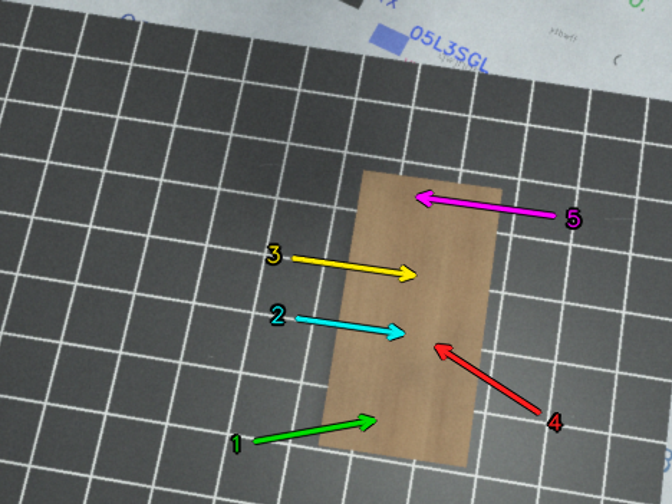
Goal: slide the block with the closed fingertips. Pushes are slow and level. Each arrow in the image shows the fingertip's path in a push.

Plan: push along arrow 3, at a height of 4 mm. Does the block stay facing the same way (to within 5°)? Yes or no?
No

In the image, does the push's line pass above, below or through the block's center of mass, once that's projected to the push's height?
Above it

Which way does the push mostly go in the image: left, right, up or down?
right

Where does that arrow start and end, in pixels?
From (293, 258) to (413, 275)
